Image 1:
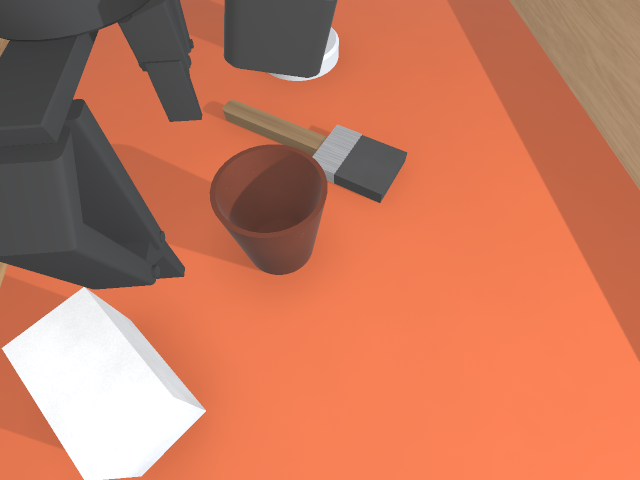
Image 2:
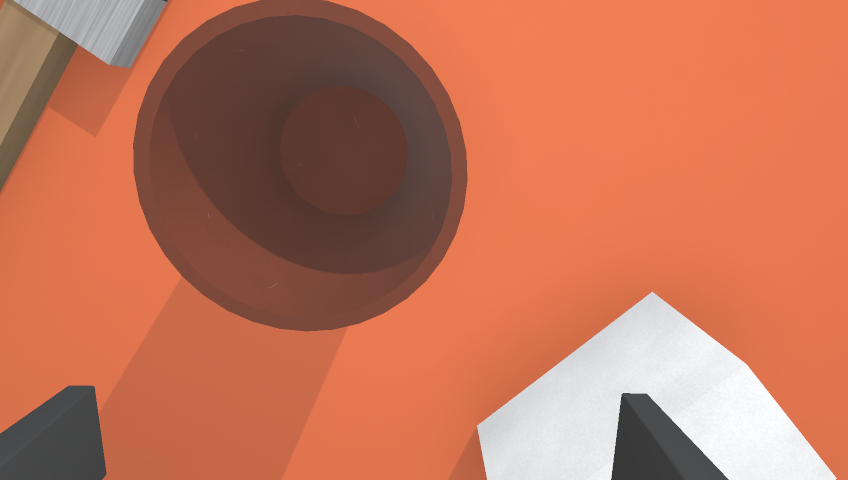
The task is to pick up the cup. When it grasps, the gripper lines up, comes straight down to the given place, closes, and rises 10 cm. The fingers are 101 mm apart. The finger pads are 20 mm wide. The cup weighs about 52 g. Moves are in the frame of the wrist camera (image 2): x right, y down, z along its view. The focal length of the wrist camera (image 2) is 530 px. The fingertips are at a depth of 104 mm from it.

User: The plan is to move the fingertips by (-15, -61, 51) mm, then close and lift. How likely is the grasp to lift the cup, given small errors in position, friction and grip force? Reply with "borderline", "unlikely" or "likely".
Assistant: likely

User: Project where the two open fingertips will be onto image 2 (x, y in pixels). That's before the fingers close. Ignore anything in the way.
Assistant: (156, 159) and (503, 166)

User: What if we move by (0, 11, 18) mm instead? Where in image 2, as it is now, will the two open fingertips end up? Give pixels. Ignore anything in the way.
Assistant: (149, 449) and (587, 454)

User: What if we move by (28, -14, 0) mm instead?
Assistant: (246, 359) and (759, 367)
